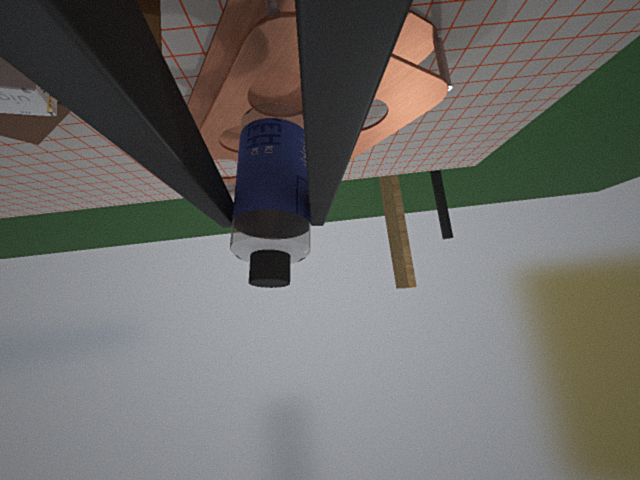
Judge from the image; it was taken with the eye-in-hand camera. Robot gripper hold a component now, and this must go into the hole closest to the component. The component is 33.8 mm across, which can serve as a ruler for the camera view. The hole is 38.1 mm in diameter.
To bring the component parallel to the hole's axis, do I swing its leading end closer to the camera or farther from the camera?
closer
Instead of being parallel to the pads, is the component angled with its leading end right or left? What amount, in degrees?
0°
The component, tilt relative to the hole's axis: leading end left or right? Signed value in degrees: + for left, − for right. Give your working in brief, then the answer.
Leading end at [276, 125]
50 mm back along its center line: [272, 217]
If it were straight, that would be at [286, 223]
The difference has a component of 12.6 px left
At about 2.21 px/mm, that's 12.6 / 2.21 = 5.7 mm
Its tail end leans asin(5.7 / 50) = 7° that way, so its leading end points right
=> -7
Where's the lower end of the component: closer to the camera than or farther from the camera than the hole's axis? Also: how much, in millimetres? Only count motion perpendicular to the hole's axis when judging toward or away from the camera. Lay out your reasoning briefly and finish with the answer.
Leading end at [276, 125], hole at [284, 97]
Gap along the axis ≈ 18.2 mm
Pushed straight in, it lands at [272, 92]
Its miss has a component of 5.7 px closer to the camera
Scale that way ≈ 1.22 px/mm
Offset = 5.7 / 1.22 = 4.7 mm
=> closer, 4.7 mm
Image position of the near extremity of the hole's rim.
[282, 71]
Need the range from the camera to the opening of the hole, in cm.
18.1 cm
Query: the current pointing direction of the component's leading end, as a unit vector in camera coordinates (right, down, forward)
[-0.01, -0.94, 0.35]
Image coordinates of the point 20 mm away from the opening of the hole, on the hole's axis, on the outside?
[288, 132]
